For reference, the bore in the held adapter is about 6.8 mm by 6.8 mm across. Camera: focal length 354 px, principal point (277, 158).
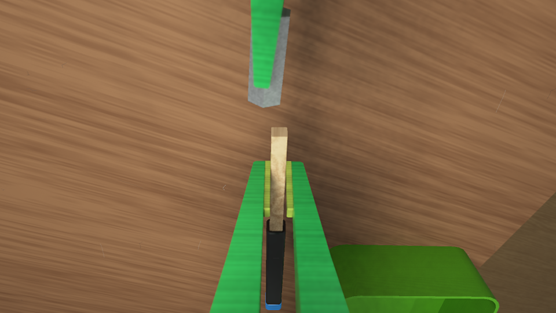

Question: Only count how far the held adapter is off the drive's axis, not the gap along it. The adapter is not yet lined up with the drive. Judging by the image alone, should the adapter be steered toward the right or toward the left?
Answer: Toward the right
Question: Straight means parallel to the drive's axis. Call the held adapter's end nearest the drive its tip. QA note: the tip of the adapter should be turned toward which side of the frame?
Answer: Right
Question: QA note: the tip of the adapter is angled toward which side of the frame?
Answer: Left
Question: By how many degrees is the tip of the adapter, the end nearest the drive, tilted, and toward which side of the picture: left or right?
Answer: 4° to the left
